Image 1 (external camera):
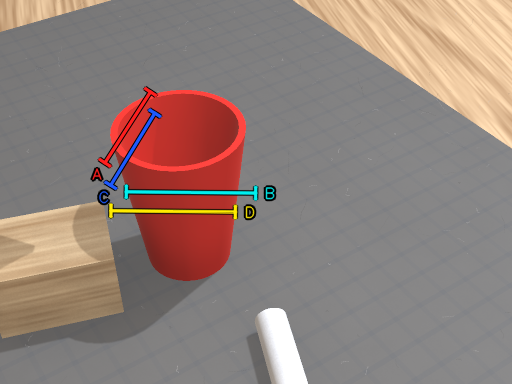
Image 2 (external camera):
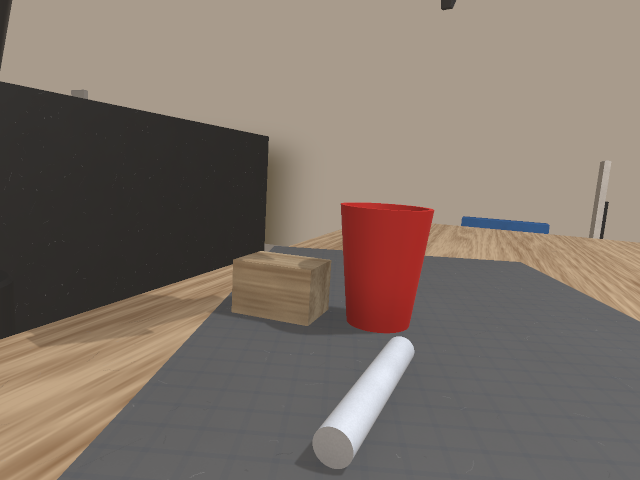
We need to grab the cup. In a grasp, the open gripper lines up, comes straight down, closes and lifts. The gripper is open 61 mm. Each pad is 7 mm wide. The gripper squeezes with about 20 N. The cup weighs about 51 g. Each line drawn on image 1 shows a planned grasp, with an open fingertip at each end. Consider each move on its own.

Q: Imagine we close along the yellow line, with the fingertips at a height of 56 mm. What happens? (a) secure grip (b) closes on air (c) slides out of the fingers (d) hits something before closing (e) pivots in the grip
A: c

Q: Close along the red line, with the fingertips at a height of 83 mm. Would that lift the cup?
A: No.
